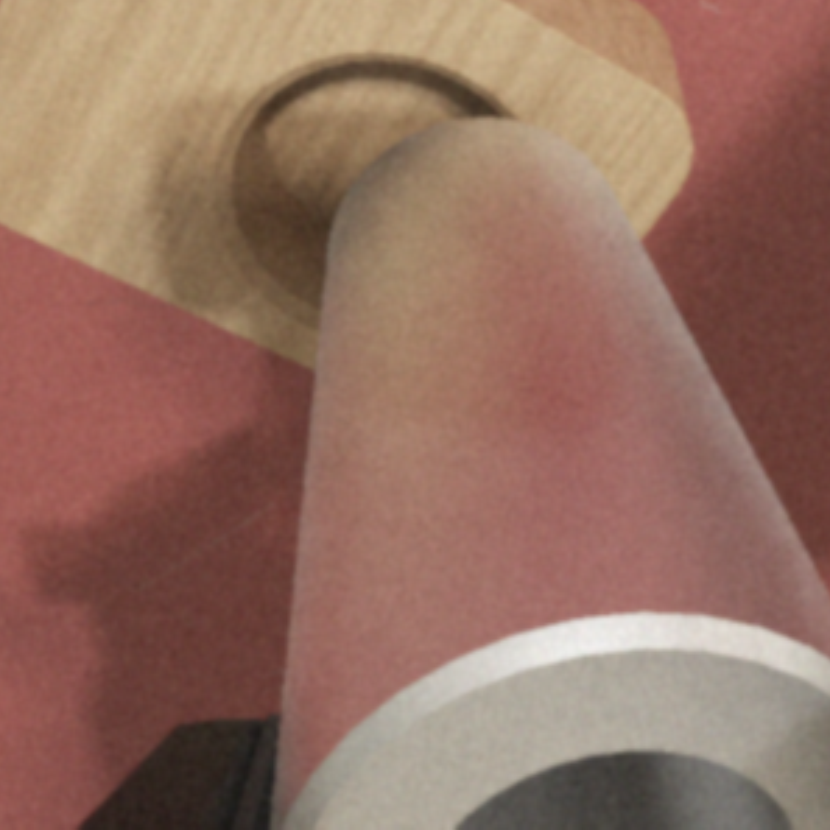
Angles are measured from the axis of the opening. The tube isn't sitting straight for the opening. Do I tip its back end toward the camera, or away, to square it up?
Away

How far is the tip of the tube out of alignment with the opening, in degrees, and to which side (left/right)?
6 degrees, left

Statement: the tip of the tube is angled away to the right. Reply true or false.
false

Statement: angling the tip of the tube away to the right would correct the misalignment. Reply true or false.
true

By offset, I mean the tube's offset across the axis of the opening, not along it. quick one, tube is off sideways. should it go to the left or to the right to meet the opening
to the left
